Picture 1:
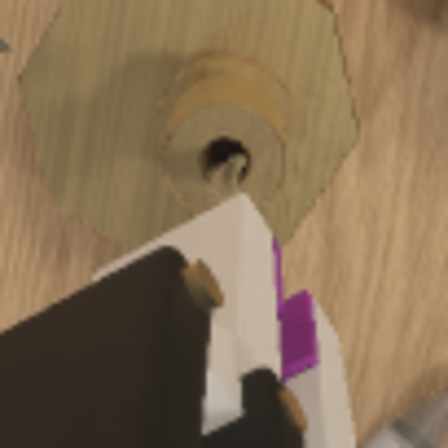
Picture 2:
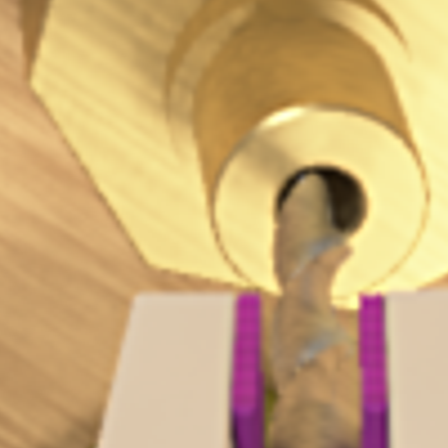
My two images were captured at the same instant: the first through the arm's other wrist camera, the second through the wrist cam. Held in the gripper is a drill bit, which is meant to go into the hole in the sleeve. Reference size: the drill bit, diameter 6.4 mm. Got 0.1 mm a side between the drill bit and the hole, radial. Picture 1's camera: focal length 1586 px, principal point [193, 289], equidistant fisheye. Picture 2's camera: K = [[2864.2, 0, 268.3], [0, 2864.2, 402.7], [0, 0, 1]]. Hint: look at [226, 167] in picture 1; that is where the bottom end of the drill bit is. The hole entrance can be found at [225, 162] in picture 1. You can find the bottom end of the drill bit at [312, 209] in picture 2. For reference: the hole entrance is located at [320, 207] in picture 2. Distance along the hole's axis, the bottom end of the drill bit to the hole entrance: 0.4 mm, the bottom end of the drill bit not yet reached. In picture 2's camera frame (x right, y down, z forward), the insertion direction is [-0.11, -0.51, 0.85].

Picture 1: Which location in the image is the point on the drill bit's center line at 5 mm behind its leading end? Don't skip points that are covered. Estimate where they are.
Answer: [227, 182]
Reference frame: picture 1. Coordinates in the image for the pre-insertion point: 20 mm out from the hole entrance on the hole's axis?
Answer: [222, 205]
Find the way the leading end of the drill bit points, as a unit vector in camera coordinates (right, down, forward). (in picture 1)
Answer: [0.01, -0.47, 0.88]
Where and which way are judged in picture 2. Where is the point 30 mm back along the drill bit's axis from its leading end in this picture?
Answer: [313, 386]
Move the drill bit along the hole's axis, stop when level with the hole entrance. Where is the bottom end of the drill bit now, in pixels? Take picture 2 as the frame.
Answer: [312, 207]
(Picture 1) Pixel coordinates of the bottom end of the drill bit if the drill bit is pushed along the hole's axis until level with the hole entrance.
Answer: [226, 166]
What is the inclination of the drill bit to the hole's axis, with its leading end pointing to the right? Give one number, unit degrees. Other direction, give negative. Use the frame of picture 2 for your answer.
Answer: 6
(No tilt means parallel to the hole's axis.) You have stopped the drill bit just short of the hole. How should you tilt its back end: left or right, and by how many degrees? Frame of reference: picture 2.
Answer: Right, 6°
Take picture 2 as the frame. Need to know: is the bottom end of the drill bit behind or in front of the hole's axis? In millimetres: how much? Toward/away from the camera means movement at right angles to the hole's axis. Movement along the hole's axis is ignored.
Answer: 0 mm
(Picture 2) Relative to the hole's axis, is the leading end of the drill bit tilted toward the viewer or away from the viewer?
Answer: away
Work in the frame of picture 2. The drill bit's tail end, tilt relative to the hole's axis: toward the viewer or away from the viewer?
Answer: toward
